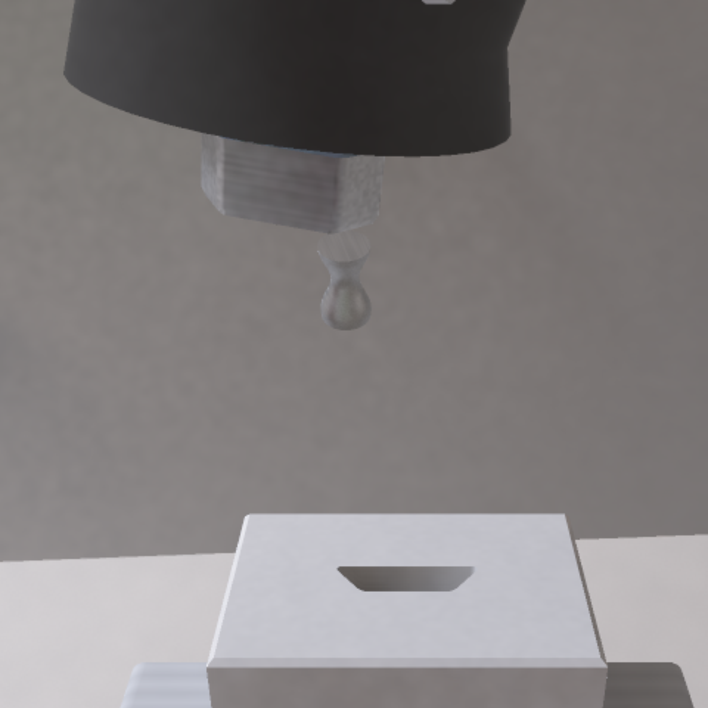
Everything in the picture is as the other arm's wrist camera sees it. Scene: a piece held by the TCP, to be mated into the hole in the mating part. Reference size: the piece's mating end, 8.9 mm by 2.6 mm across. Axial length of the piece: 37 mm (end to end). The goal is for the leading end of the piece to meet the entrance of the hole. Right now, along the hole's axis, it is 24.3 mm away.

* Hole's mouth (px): (407, 578)
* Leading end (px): (283, 215)
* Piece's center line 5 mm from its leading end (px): (289, 108)
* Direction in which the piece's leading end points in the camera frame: [-0.12, 0.79, 0.60]
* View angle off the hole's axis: 55.6°
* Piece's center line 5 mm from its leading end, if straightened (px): (276, 105)
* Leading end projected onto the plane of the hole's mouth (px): (308, 621)
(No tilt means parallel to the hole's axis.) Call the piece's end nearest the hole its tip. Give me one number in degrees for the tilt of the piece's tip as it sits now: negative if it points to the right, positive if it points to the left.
+6.7°
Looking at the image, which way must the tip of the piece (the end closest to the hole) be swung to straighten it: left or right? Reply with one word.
right
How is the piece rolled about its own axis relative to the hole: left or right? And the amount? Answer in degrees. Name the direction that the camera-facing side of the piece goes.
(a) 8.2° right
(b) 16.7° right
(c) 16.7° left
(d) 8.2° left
d
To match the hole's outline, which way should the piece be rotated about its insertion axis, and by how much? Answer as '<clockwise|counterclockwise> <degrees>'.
counterclockwise 8.2
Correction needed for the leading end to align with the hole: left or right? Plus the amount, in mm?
Right, 6 mm
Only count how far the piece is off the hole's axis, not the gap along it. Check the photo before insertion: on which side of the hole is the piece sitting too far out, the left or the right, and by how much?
The left, 6 mm
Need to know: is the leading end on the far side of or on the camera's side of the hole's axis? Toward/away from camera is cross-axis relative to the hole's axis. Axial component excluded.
Camera's side
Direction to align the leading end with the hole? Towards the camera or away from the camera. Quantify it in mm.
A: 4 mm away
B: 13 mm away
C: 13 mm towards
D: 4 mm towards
A
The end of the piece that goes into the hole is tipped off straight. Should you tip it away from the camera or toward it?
toward
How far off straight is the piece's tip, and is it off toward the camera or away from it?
5.6°, away from the camera
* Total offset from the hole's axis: 8 mm
